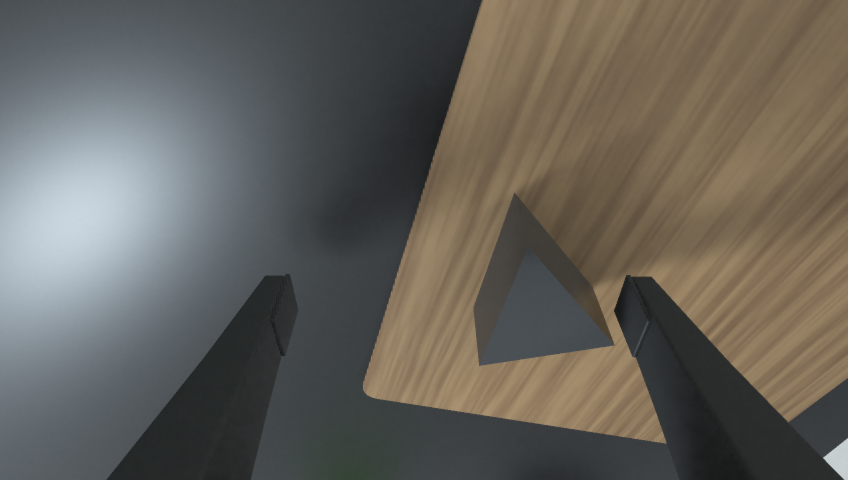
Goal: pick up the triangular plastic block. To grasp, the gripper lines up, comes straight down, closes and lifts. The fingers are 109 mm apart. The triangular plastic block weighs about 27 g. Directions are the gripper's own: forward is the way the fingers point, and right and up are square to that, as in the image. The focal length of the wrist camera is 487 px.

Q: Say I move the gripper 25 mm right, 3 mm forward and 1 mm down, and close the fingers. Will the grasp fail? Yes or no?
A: No

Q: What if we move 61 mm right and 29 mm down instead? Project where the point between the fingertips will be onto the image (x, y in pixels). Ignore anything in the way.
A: (618, 348)

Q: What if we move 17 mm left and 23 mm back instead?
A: (402, 348)

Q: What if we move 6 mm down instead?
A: (455, 305)

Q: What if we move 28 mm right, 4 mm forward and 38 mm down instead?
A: (524, 355)

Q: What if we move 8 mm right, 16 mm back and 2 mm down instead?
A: (483, 333)

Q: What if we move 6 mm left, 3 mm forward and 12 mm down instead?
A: (438, 309)
